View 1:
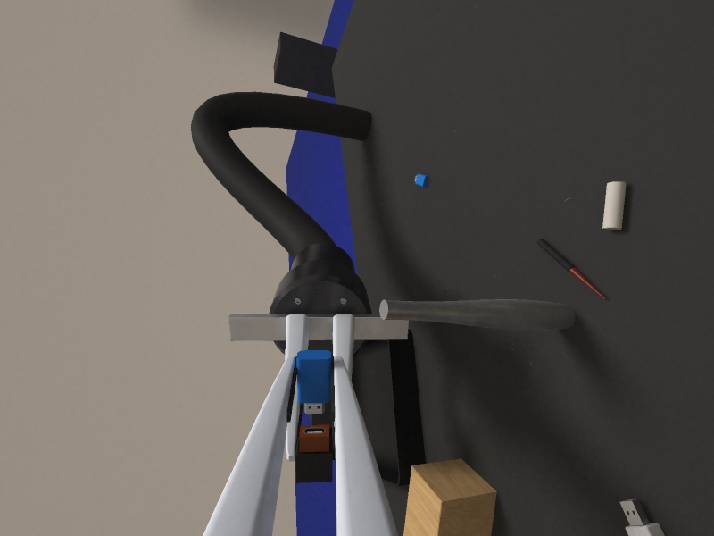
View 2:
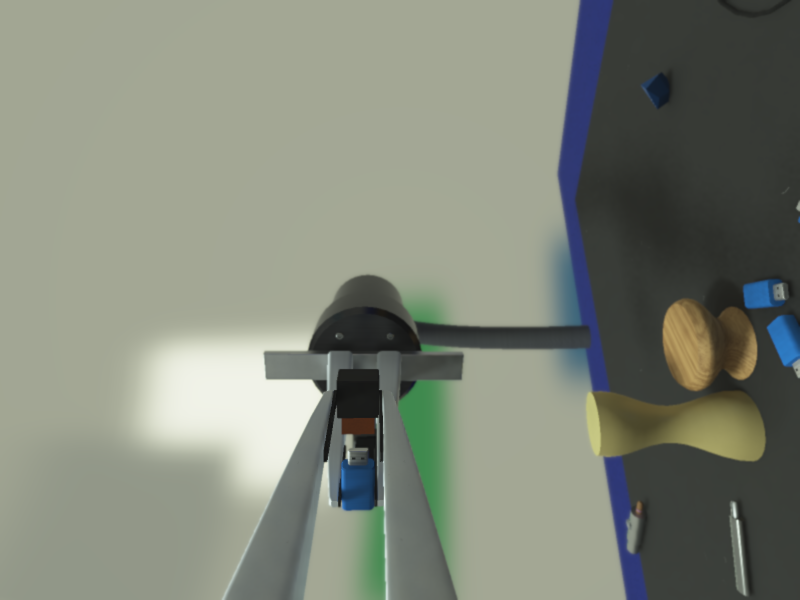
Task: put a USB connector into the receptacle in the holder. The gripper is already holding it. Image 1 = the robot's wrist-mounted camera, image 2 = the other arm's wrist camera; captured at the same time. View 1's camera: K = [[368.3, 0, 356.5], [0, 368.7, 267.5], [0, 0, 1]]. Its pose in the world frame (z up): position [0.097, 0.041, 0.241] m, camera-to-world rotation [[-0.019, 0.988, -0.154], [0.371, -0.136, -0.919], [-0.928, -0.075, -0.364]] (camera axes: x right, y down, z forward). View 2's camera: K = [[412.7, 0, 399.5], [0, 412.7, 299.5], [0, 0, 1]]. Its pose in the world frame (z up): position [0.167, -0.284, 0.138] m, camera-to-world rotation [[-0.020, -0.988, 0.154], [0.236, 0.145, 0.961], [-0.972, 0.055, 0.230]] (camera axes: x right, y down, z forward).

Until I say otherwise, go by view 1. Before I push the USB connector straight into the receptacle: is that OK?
Yes. It's lined up and straight, so guide it straight in.

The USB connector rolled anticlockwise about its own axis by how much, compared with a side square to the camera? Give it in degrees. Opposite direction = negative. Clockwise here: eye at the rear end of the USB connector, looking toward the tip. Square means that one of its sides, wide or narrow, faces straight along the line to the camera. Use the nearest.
-2

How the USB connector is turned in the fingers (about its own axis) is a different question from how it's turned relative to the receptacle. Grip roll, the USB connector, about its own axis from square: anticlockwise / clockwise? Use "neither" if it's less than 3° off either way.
neither

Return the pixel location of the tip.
(314, 412)

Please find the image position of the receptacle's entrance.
(314, 430)

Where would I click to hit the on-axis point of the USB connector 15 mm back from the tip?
(314, 382)

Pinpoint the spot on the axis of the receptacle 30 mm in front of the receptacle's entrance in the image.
(314, 371)

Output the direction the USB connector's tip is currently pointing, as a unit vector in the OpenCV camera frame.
[-0.03, 0.95, 0.31]

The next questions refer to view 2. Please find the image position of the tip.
(358, 449)

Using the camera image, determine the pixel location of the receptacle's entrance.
(358, 428)

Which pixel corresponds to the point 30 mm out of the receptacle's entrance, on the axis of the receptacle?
(358, 489)

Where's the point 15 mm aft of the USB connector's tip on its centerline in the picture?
(358, 479)

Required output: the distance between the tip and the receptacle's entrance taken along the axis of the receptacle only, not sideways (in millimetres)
9.8

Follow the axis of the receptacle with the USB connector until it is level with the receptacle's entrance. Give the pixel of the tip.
(358, 428)

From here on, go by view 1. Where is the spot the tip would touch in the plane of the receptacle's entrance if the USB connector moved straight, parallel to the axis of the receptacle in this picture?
(314, 430)
